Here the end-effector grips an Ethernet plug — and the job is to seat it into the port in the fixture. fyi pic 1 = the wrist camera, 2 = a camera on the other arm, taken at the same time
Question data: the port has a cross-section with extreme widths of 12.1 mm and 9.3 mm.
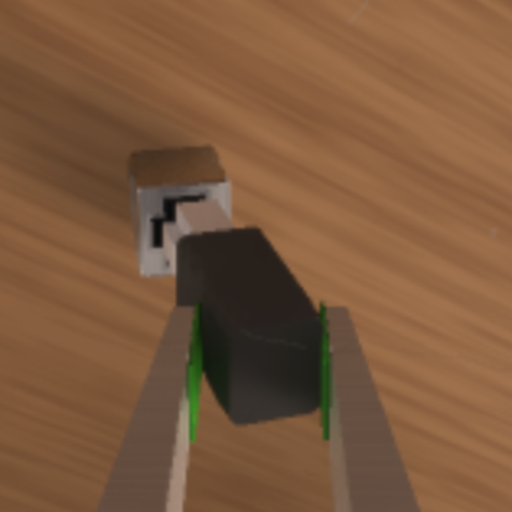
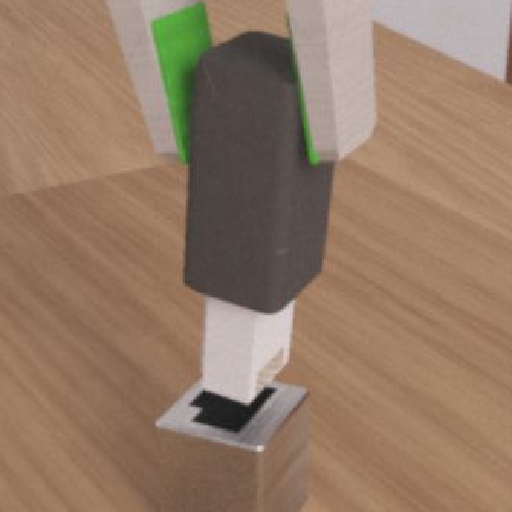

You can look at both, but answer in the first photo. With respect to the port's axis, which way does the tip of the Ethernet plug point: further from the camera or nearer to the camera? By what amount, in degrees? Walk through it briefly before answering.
Tip at [196, 233]
30 mm back along its center line: [246, 320]
If it were straight, that would be at [224, 318]
The difference has a component of 9.9 px further from the camera
At about 6.43 px/mm, that's 9.9 / 6.43 = 1.5 mm
Its tail end leans asin(1.5 / 30) = 3° that way, so its tip points nearer to the camera
Answer: 3° nearer
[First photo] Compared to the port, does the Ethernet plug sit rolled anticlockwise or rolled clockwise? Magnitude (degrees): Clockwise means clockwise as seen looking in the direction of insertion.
1° clockwise
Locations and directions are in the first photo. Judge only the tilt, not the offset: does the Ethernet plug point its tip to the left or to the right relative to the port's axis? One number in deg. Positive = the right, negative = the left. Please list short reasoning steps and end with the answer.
Tip at [196, 233]
30 mm back along its center line: [246, 320]
If it were straight, that would be at [224, 318]
The difference has a component of 20.4 px to the right
At about 7.27 px/mm, that's 20.4 / 7.27 = 2.8 mm
Its tail end leans asin(2.8 / 30) = 5° that way, so its tip points to the left
Answer: -5
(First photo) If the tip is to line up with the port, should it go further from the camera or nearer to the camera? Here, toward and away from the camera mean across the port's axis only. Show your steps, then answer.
The first photo: tip at [196, 233], port at [186, 229]
The second photo: tip at [246, 375], port at [235, 404]
Let g be the gap along the axis, d the offset away from the first photo's camera, and s the offset to the right in the first photo
s ≈ 1.4 mm
In the first photo it looks 1.2 mm out along the axis: 0.4 g + 0.92 d - 0.01 s = 1.2
In the second photo it looks 3.8 mm out along the axis: 0.84 g - 0.53 d - 0.12 s = 3.8
Solving: g = 4.4 mm, d = -0.6 mm
Answer: further
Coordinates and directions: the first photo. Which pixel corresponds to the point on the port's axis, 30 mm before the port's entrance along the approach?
[211, 311]
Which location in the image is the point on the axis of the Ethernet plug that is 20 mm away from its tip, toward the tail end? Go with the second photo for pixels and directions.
[257, 244]
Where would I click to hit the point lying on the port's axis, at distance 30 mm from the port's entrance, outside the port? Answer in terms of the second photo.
[230, 197]
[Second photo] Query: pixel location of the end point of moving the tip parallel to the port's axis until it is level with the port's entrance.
[246, 403]
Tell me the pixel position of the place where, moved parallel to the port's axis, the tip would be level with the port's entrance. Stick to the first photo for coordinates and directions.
[193, 223]
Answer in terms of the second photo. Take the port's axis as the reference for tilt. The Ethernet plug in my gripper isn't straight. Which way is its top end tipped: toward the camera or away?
Toward the camera.
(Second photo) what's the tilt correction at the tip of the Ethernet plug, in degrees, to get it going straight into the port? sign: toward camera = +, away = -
+4°
